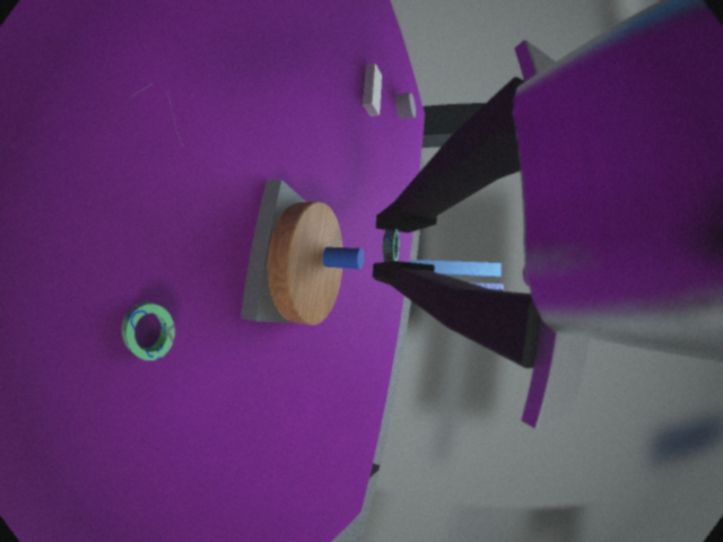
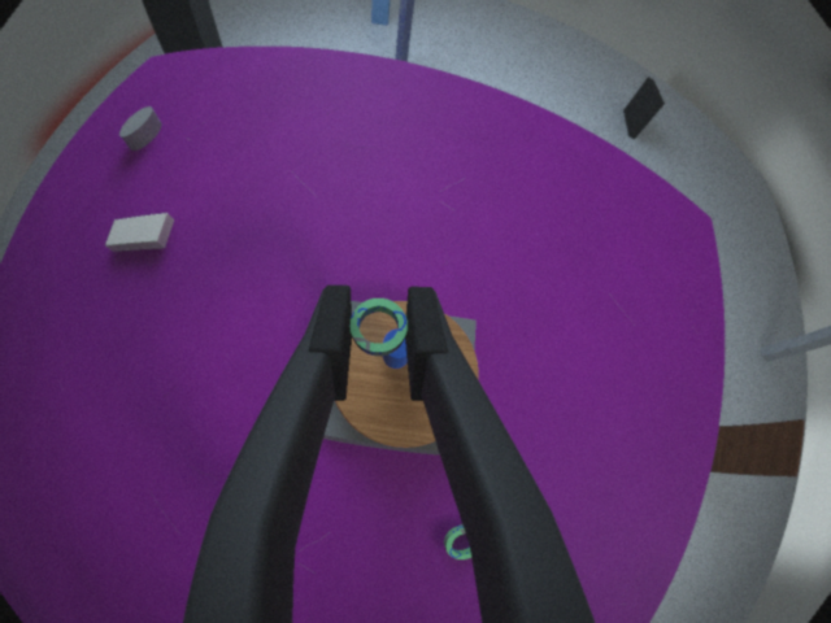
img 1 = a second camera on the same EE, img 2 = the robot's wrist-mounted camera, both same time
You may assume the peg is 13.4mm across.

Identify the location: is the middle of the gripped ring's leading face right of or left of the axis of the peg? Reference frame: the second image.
left
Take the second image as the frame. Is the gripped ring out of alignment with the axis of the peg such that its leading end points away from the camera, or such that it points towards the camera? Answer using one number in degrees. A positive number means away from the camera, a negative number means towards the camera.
-0.5
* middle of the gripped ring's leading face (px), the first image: (386, 246)
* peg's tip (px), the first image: (360, 258)
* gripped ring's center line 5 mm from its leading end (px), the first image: (394, 246)
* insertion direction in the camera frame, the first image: [-0.96, -0.06, 0.29]
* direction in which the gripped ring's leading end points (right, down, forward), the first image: [-0.96, -0.06, 0.28]
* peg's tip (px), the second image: (398, 343)
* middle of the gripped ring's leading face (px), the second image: (378, 329)
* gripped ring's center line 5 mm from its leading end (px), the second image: (378, 325)
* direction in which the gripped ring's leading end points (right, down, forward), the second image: [-0.11, 0.38, 0.92]
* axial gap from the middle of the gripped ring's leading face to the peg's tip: 15.4 mm
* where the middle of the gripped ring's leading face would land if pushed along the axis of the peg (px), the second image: (378, 341)
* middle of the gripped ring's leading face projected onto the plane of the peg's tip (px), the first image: (362, 245)
